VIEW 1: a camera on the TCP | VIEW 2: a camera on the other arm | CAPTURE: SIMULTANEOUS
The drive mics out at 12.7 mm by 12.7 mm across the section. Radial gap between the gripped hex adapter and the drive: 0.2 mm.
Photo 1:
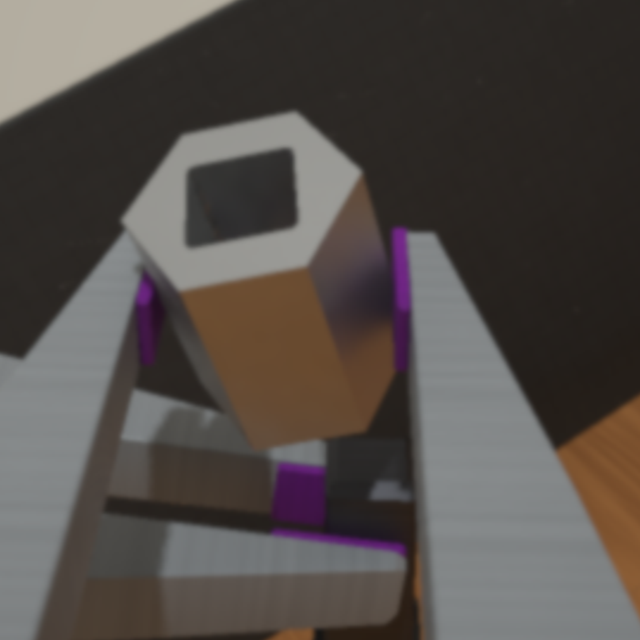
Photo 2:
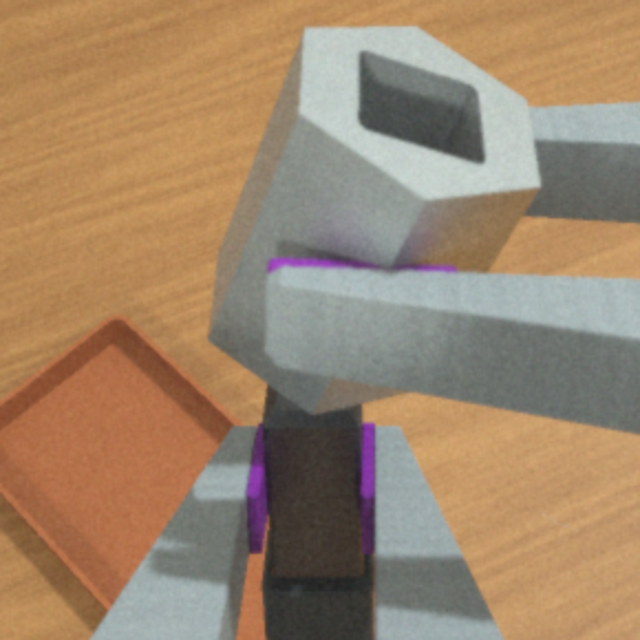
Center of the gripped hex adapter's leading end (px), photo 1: x=304, y=362
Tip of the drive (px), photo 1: x=372, y=459
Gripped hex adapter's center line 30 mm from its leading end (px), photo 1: x=246, y=211
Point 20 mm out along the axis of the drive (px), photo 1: x=375, y=333
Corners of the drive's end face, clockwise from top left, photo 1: x=334, y=435, x=409, y=436, x=412, y=484, x=332, y=483
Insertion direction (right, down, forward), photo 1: [-0.01, 0.92, 0.38]
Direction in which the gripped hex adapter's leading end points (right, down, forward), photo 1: [0.21, 0.71, 0.68]
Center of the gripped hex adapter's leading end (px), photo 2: x=314, y=323
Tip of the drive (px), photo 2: x=313, y=388
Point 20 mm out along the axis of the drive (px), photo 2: x=308, y=254
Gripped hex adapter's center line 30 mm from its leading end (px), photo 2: x=411, y=126
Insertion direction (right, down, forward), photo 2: [0.00, 0.83, 0.56]
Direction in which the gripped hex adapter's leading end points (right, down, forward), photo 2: [-0.36, 0.63, 0.69]
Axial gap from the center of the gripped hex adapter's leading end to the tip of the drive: 15.9 mm
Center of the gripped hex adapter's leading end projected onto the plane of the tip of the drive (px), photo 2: x=317, y=431
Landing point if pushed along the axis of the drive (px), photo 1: x=304, y=462
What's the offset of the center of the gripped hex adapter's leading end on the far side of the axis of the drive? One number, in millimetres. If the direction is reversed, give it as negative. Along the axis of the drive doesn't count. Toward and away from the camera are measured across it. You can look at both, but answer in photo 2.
-9.3
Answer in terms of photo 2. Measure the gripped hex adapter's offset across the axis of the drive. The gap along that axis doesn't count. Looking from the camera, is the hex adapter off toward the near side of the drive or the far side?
Near side
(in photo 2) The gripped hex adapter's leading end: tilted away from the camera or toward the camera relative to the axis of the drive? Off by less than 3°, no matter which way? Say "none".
Away
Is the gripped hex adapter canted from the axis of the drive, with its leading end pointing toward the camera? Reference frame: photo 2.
No
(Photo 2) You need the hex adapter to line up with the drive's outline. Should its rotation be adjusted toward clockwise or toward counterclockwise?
It should be adjusted toward clockwise.
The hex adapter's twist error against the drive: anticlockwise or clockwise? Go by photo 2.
The twist error is anticlockwise.
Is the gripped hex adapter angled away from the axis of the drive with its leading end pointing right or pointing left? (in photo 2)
Left
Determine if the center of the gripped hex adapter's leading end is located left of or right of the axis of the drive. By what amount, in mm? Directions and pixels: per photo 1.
Left, 9.2 mm
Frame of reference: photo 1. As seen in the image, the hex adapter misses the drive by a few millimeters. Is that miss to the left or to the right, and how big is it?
To the left, 9.2 mm
